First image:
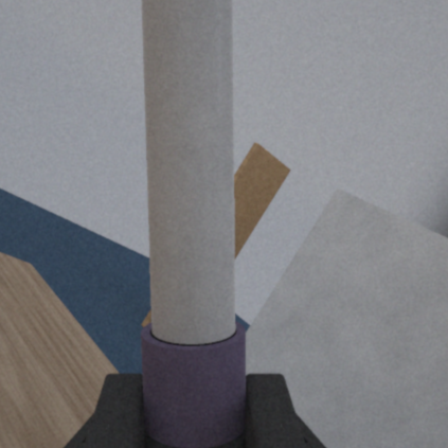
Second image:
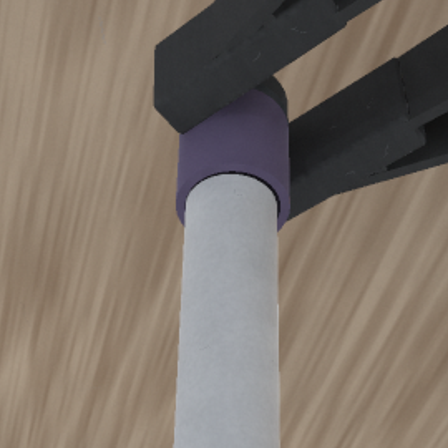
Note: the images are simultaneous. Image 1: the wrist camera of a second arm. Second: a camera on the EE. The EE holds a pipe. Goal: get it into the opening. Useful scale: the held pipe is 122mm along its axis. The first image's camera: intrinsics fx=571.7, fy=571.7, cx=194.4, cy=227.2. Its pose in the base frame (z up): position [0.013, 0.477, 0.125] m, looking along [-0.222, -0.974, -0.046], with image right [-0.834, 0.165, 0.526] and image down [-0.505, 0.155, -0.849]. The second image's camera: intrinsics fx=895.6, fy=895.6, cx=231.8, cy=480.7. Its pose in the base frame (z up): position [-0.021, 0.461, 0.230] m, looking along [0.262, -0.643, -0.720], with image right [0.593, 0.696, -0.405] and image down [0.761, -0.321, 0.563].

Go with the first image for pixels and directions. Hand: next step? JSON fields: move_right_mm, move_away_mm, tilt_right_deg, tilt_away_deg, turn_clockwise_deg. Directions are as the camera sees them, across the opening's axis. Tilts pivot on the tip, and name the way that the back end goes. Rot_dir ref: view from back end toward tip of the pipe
{"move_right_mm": -0.1, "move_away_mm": -0.2, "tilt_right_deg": 0, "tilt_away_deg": 0, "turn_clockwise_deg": 0}
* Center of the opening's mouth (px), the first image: [193, 330]
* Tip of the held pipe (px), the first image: [193, 329]
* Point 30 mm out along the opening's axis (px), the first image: [189, 153]
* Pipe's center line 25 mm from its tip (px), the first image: [190, 183]
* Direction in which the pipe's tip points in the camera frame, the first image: [0.02, 0.99, 0.16]
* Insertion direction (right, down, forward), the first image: [0.02, 0.99, 0.16]
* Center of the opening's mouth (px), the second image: [232, 207]
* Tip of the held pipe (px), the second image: [231, 208]
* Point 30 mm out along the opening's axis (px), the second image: [229, 367]
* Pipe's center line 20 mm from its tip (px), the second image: [229, 312]
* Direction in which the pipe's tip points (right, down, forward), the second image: [0.01, -0.89, 0.46]
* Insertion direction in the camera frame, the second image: [0.01, -0.89, 0.46]
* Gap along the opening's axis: 0.000 m
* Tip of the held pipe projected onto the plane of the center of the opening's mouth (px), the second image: [231, 208]
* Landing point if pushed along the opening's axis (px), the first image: [193, 330]
